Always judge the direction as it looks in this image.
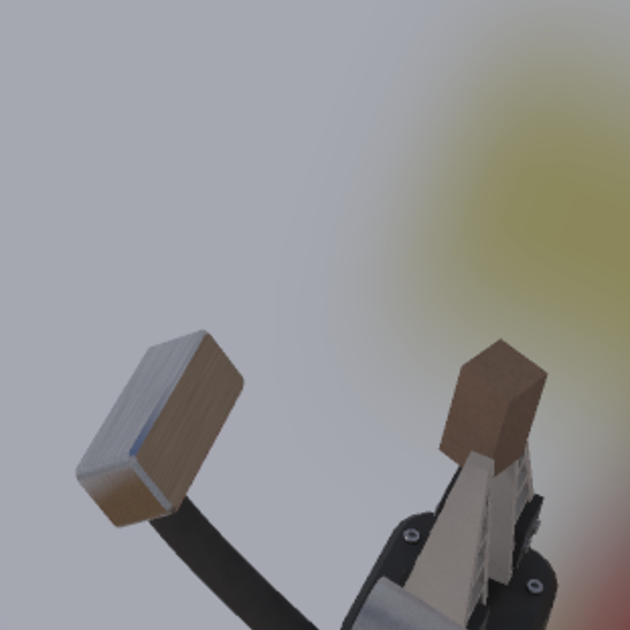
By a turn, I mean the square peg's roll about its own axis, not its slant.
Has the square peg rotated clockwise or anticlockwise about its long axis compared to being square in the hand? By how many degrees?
Clockwise, 20 degrees
